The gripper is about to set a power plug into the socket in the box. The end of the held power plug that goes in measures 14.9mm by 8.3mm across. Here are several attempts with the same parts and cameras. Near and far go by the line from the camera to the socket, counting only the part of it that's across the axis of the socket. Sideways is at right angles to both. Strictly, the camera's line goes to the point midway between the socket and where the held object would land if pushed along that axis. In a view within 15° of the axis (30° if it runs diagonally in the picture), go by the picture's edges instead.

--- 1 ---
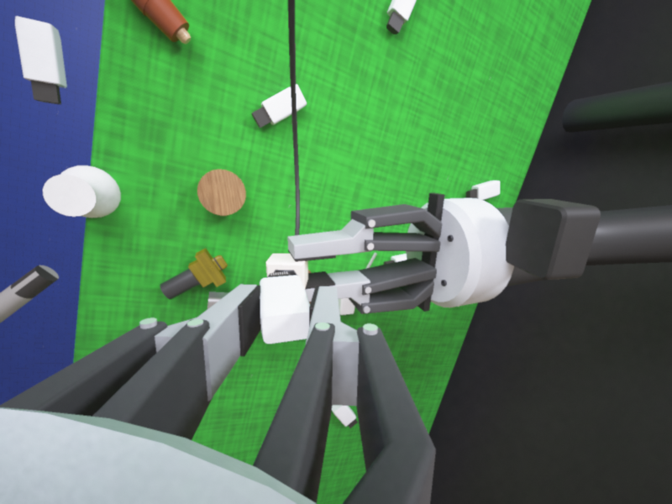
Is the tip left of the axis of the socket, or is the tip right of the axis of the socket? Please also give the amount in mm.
left, 3 mm
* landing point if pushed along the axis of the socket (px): x=280, y=277
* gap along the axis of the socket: 2 mm

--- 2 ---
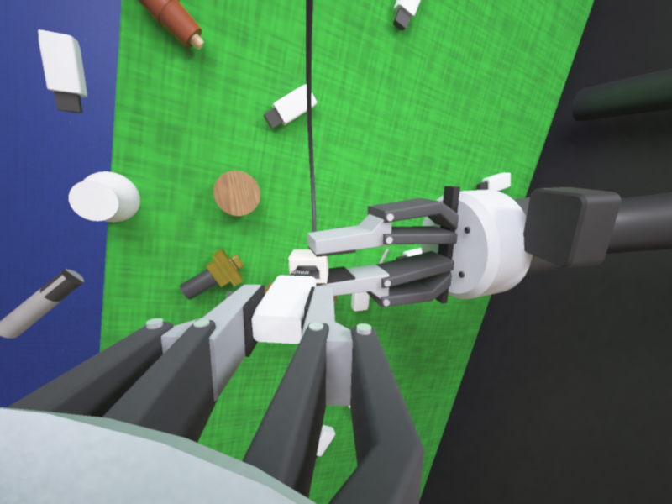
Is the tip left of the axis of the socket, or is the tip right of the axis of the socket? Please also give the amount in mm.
left, 2 mm
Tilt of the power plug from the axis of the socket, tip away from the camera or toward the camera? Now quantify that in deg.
toward, 1 degree
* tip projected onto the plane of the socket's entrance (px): x=302, y=273
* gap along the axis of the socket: 6 mm

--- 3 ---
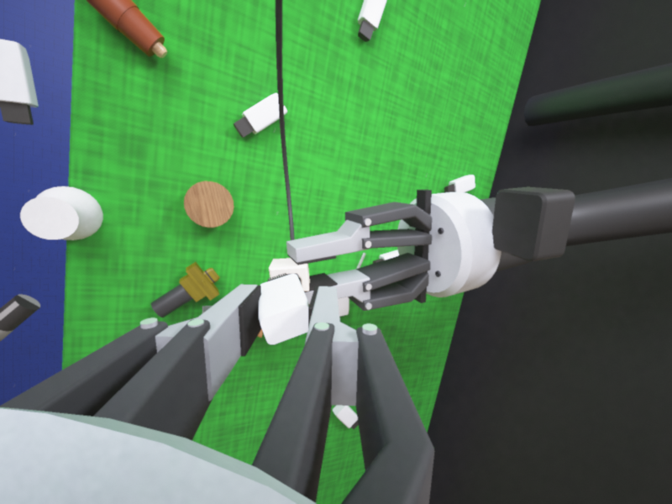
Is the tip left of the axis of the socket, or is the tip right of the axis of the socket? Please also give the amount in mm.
left, 6 mm
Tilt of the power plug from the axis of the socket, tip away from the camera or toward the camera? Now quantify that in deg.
away, 6 degrees
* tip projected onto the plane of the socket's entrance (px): x=279, y=279
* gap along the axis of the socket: 3 mm

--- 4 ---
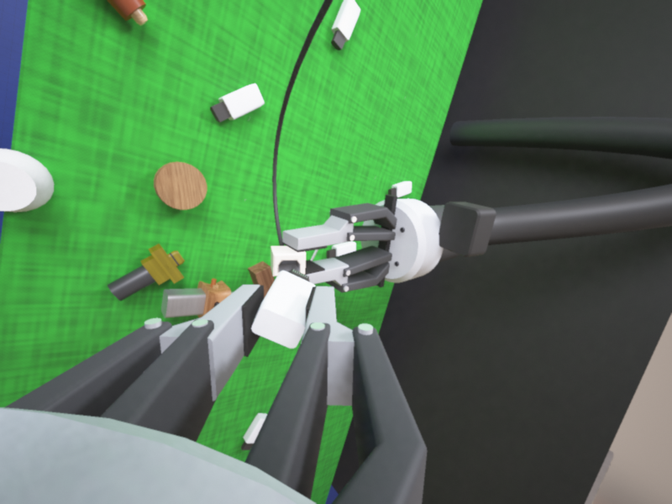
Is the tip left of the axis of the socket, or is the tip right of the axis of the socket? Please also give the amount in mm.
right, 2 mm
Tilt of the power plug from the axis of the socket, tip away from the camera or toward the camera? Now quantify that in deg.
away, 9 degrees
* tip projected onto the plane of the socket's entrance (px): x=289, y=259
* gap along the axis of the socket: 32 mm
